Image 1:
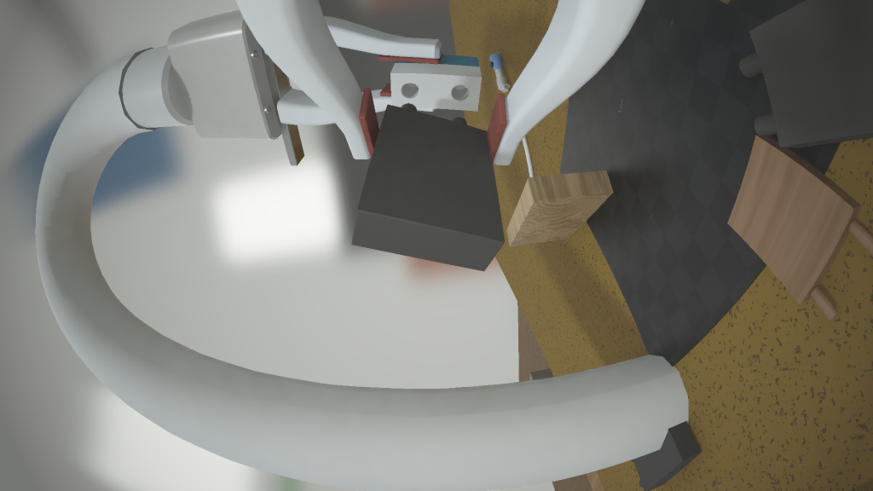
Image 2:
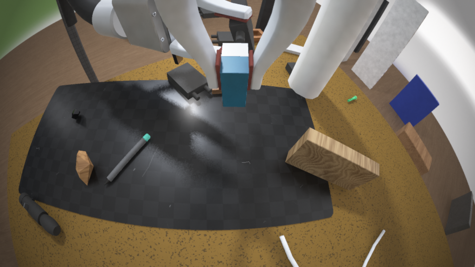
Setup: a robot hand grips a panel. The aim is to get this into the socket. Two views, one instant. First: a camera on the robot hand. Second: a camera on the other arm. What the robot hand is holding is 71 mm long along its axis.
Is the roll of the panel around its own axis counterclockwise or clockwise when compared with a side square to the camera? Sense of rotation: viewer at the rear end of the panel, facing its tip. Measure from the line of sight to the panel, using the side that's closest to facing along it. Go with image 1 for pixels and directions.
Clockwise

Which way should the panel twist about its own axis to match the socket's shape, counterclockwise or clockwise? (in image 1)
Counterclockwise

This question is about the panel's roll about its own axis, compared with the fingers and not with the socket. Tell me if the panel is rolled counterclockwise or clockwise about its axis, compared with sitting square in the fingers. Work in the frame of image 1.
Clockwise

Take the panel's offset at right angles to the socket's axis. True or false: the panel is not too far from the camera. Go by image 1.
False

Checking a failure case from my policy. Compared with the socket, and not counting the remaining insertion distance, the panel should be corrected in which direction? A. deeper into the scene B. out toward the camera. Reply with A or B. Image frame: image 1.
B
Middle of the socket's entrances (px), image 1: x=435, y=91
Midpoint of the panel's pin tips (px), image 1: x=433, y=116
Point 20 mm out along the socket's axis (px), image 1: x=433, y=112
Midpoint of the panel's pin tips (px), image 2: x=243, y=52
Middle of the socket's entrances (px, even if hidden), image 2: x=235, y=62
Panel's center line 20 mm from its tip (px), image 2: x=243, y=38
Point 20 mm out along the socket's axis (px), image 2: x=235, y=46
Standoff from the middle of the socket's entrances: 11.9 mm
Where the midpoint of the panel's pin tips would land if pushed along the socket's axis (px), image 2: x=243, y=62
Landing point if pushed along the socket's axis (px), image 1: x=435, y=104
